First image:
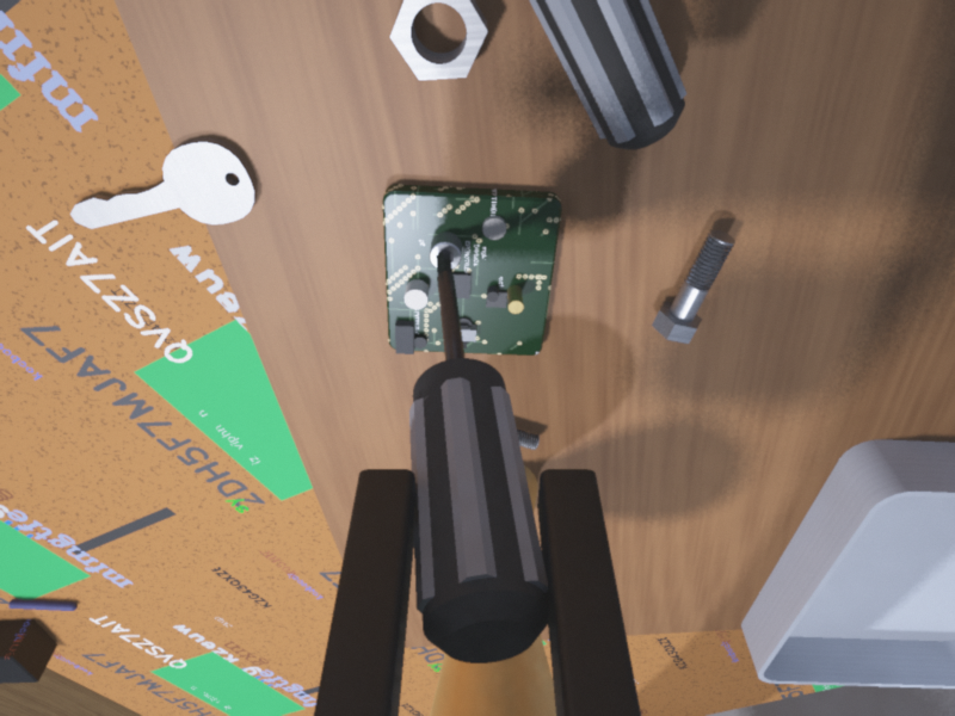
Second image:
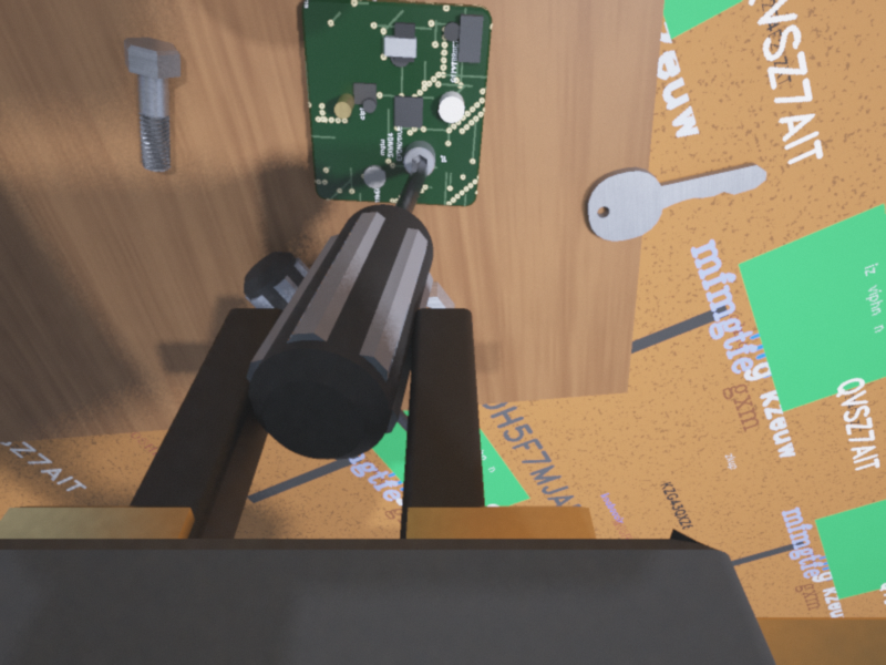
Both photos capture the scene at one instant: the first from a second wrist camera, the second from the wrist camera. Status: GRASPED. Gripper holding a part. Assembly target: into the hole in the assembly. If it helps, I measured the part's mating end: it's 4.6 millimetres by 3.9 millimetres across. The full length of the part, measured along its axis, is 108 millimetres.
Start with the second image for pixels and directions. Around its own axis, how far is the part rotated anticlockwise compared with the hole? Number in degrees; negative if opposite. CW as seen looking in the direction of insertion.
+3

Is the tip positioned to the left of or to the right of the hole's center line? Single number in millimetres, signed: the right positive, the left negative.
+1

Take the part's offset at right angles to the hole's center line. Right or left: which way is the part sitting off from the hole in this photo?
right

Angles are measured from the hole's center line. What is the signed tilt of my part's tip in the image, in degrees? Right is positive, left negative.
6°

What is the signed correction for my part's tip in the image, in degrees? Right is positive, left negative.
-6°

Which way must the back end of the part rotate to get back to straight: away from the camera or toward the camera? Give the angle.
Away from the camera, 2°

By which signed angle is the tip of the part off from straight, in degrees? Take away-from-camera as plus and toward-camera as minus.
+2°

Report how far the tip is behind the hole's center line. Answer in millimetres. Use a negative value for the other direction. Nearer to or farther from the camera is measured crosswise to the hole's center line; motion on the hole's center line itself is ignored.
+1

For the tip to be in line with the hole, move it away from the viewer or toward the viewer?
Toward
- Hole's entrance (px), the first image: [445, 257]
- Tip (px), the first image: [443, 257]
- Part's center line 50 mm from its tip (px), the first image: [458, 381]
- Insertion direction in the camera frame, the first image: [0.00, -0.62, 0.78]
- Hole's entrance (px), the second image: [419, 163]
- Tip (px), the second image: [421, 168]
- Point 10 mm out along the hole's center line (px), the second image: [418, 176]
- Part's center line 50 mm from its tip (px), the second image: [389, 242]
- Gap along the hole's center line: 2 mm
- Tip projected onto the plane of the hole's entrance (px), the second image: [421, 166]
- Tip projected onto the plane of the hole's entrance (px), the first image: [443, 254]
